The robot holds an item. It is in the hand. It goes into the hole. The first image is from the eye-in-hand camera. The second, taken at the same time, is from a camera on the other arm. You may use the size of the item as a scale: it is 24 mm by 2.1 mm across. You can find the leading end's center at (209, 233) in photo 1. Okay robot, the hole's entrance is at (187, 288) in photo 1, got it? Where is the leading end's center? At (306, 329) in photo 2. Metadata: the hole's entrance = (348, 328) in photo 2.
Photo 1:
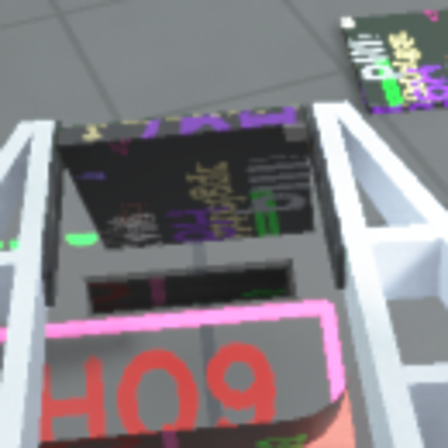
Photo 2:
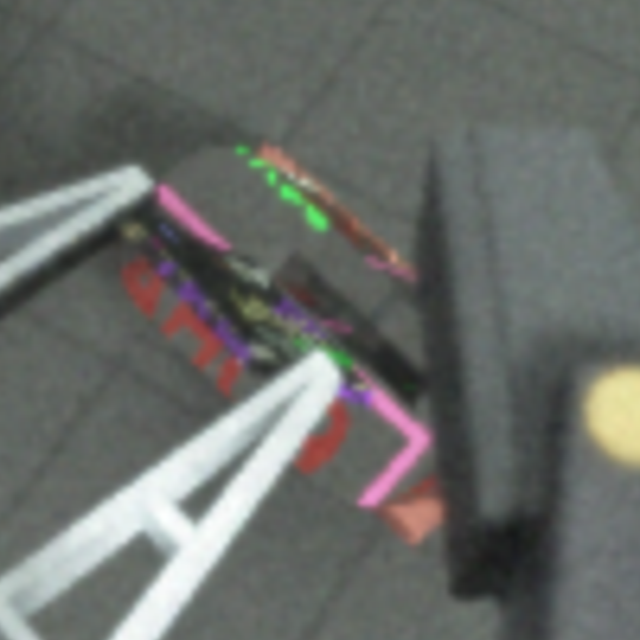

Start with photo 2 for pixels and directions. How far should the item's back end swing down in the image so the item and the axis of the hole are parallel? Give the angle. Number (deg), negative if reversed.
2
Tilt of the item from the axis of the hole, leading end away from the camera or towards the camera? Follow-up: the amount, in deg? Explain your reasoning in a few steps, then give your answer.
If it were straight, the item would be seen about 21° from end-on
It's seen about 25° from end-on
Its back end leans 25 - 21 = 4° away from the camera, so its leading end points towards the camera
Final answer: 4 deg towards
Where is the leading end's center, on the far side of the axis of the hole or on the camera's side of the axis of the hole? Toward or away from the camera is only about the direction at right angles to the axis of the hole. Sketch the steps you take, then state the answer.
Photo 2: leading end at (306, 329), hole at (348, 328)
Photo 1: leading end at (209, 233), hole at (187, 288)
Let g be the gap along the axis, d the offset away from photo 2's camera, and s the offset downward in photo 2
s ≈ 1.5 mm
In photo 2 it looks 4.6 mm out along the axis: 0.34 g + 0.94 d - 0.01 s = 4.6
In photo 1 it looks 6.1 mm out along the axis: 0.29 g - 0.45 d - 0.85 s = 6.1
Solving: g = 21.2 mm, d = -2.7 mm
Final answer: camera's side
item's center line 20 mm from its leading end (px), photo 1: (191, 170)
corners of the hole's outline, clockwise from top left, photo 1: (85, 281), (287, 264), (291, 295), (87, 313)
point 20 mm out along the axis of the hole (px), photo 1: (183, 237)
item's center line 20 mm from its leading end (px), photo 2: (232, 303)
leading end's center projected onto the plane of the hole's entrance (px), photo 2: (363, 344)
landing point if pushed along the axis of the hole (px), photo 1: (211, 287)
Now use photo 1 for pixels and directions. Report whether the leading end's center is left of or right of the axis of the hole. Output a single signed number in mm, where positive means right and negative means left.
3.0
